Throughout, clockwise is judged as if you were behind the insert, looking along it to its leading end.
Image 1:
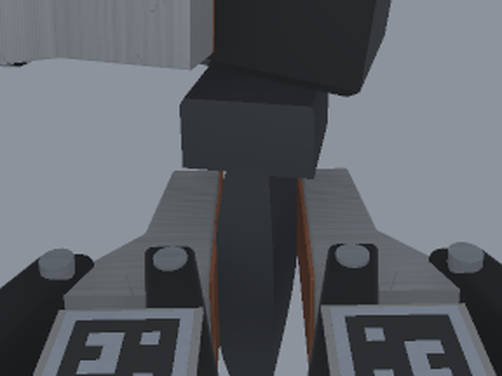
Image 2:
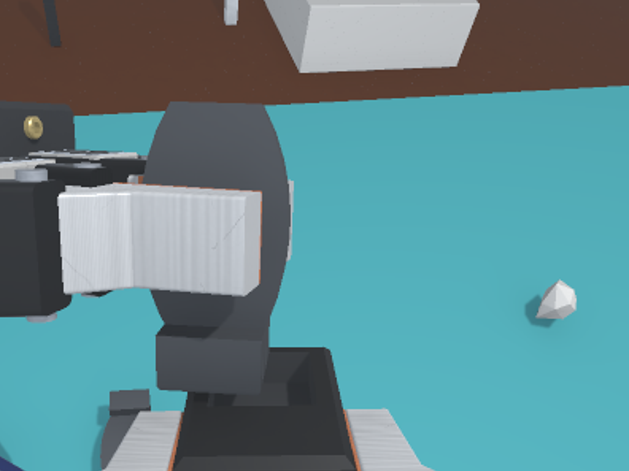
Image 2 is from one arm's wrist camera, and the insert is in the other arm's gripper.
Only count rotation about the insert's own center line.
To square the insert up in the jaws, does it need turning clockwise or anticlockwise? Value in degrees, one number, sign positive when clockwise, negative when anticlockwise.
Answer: 12

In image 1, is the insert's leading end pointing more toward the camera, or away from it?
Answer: toward

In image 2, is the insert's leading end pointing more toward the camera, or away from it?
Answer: away

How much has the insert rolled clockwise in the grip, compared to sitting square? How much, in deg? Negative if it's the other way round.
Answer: -12
